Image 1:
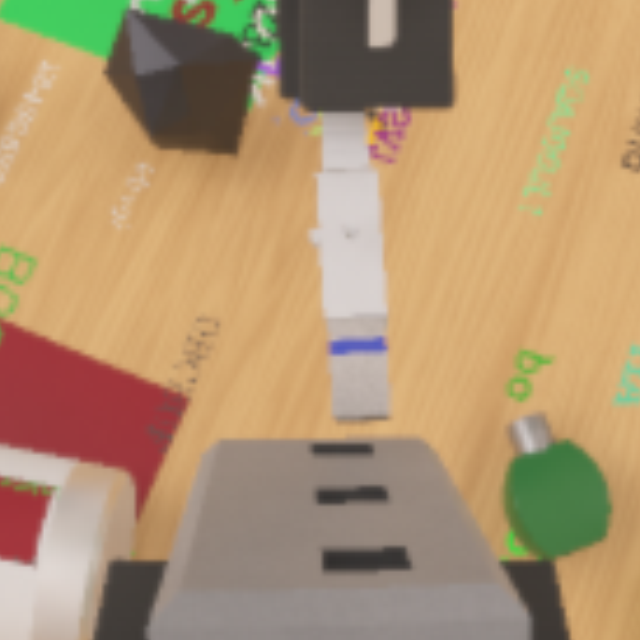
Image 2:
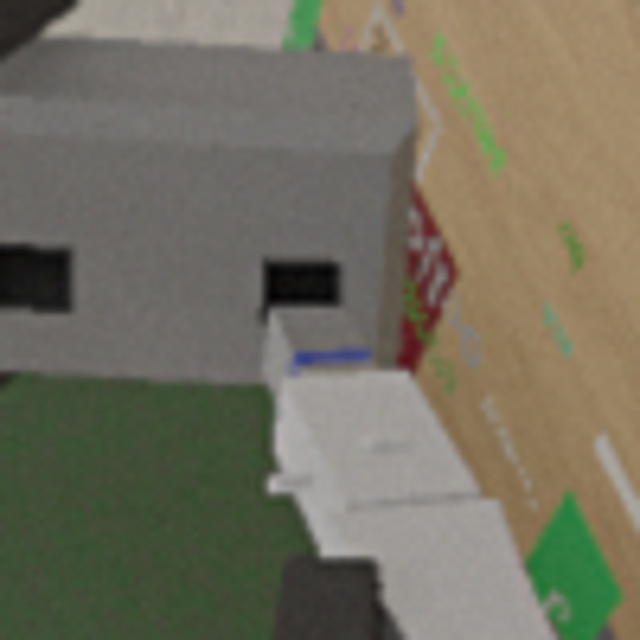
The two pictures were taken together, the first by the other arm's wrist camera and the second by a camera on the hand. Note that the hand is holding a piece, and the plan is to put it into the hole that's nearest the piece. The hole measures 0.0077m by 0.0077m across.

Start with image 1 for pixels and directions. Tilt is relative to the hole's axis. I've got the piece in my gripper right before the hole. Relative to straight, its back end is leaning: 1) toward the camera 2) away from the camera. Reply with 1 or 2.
2

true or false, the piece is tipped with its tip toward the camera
true

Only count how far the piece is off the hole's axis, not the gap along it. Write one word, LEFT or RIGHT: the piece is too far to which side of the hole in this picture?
RIGHT

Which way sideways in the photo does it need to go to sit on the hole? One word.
left

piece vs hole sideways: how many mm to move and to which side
2.6 mm, left

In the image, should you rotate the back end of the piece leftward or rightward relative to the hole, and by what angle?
Rightward, 2°

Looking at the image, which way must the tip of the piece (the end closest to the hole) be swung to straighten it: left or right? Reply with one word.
left

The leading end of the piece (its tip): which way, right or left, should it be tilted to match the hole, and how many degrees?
Left, 2°
